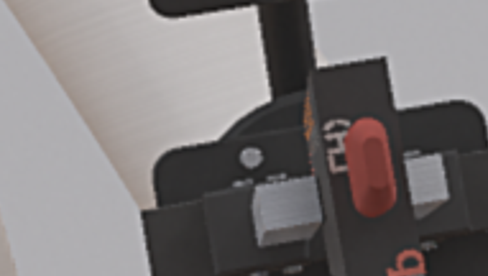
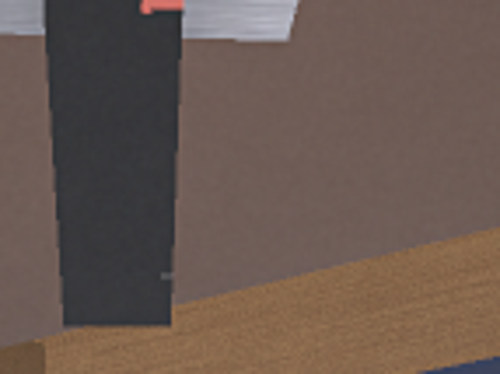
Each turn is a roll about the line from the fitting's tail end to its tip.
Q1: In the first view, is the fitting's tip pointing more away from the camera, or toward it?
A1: toward
